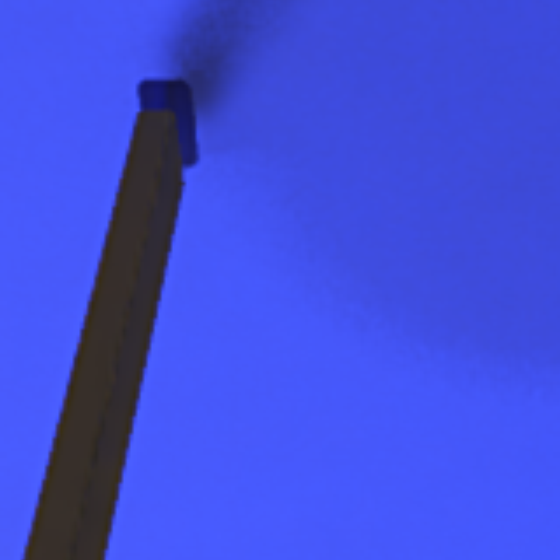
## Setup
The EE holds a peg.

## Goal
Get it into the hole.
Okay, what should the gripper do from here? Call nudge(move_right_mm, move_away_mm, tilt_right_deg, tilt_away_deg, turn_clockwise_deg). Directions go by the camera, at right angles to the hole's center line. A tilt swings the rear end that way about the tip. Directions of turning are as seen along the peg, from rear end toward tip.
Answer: nudge(0.1, 0.4, 0, 0, 0)
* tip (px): [160, 150]
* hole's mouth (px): [168, 124]
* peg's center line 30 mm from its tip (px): [93, 437]
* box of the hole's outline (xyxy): [136, 79, 199, 167]
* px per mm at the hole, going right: 13.2
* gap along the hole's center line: 3.9 mm
